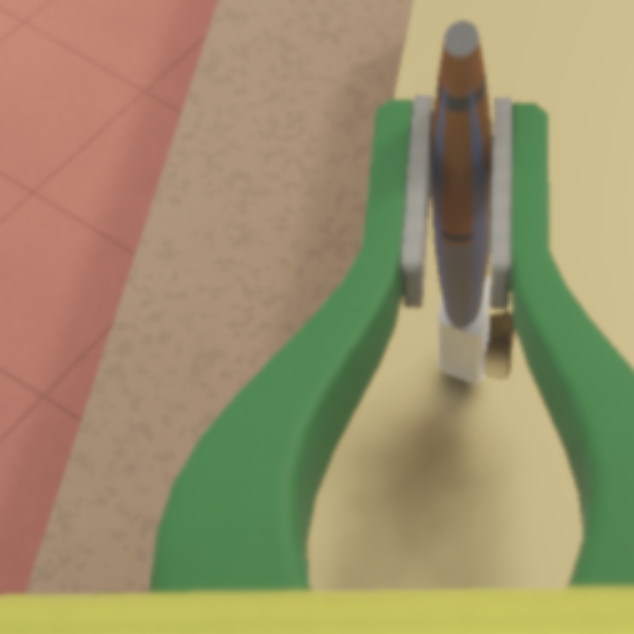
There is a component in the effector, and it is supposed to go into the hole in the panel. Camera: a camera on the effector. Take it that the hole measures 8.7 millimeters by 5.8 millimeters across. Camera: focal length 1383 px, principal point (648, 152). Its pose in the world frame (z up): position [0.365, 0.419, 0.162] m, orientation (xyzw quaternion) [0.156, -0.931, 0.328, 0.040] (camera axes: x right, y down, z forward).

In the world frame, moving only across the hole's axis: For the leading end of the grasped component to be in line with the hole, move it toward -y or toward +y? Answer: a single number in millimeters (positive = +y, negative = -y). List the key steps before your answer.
Move to the right ≈ 2.3 mm, along [-0.98, -0.21, 0.00]
Move away from the viewer ≈ 2.8 mm, along [0.21, -0.98, 0.00]
y: 2.3 × -0.21 + 2.8 × -0.98 = -3.2 mm
=> -3.2
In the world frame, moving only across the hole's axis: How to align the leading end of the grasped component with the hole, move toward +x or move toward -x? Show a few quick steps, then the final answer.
Move to the right ≈ 2.3 mm, along [-0.98, -0.21, 0.00]
Move away from the viewer ≈ 2.8 mm, along [0.21, -0.98, 0.00]
x: 2.3 × -0.98 + 2.8 × 0.21 = -1.7 mm
=> -x
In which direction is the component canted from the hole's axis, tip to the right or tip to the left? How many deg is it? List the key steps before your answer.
Tip at (463, 354)
30 mm back along its center line: (462, 176)
If it were straight, that would be at (486, 199)
The difference has a component of 27.8 px to the left
At about 10.69 px/mm, that's 27.8 / 10.69 = 2.6 mm
Its tail end leans asin(2.6 / 30) = 5° that way, so its tip points to the right
=> 5° right
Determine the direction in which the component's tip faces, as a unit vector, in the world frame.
[-0.10, 0.06, -0.99]
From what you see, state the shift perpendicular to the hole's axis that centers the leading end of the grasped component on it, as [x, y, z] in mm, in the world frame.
[-1.7, -3.2, 0.0]
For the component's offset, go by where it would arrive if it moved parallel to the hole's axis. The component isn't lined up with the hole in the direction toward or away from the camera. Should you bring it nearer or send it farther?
Farther
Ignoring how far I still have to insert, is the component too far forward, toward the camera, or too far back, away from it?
It's too far forward.
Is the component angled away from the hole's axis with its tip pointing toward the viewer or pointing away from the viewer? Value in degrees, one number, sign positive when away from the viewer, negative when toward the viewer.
-5
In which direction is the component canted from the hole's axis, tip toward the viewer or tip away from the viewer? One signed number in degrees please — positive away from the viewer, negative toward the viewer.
-5
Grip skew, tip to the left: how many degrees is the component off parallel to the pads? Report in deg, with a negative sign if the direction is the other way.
0
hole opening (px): (486, 342)
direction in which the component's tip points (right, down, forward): [-0.09, 0.67, 0.74]
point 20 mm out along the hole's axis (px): (503, 245)
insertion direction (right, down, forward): [-0.18, 0.60, 0.78]
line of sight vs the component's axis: 34°
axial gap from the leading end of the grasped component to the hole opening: 1.4 mm
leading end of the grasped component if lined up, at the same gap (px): (488, 336)
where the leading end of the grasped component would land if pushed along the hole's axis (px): (462, 360)
